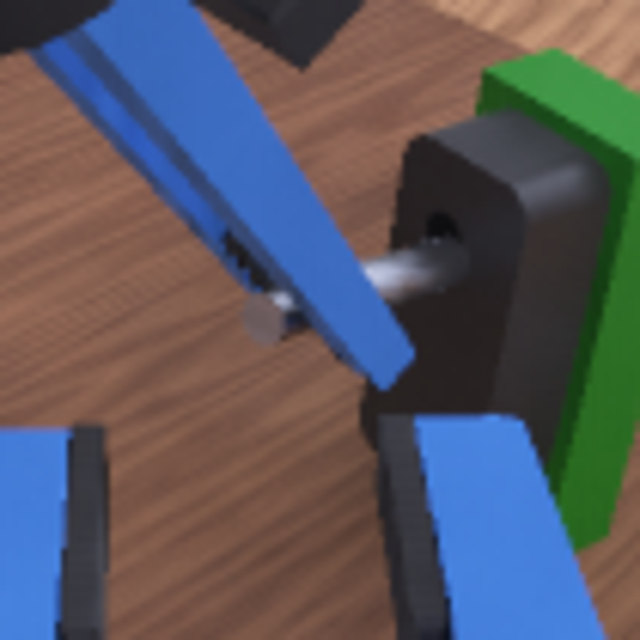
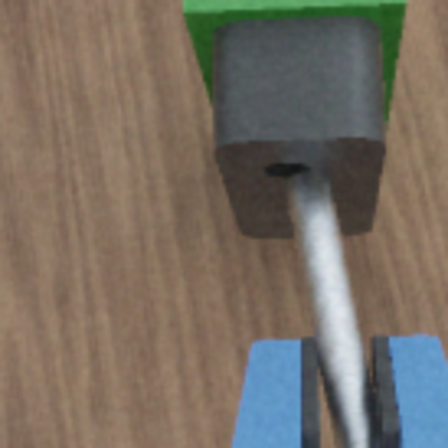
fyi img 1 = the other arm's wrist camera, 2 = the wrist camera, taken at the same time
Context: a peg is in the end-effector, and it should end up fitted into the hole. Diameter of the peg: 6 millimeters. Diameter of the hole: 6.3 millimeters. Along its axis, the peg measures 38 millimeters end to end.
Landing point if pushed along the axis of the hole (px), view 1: (455, 257)
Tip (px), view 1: (449, 259)
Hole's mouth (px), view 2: (286, 170)
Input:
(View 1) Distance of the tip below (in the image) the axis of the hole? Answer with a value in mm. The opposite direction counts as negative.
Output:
3.0
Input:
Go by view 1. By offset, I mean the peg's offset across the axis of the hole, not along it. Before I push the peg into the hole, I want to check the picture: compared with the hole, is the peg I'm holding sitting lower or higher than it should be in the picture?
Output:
lower
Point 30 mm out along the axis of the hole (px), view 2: (292, 396)
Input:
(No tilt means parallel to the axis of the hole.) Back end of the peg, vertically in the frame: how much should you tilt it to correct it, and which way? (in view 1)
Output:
1.5°, down
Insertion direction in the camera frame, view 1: [0.79, -0.30, 0.53]
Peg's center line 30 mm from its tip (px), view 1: (305, 306)
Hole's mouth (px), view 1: (443, 235)
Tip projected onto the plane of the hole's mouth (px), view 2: (306, 173)
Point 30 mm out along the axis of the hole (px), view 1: (263, 300)
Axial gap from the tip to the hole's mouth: 1.1 mm
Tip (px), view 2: (306, 181)
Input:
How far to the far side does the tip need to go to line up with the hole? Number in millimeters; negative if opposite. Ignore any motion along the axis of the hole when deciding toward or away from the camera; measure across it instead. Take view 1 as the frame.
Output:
0.7
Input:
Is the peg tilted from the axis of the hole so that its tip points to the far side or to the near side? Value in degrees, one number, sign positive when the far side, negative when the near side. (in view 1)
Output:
13.3
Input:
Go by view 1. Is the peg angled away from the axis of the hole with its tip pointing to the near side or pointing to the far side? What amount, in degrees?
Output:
Far side, 13.3 degrees
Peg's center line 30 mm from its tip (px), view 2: (349, 395)
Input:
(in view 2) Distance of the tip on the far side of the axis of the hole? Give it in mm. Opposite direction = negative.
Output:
1.7
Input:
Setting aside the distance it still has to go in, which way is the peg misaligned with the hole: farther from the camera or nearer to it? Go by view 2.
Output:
Farther
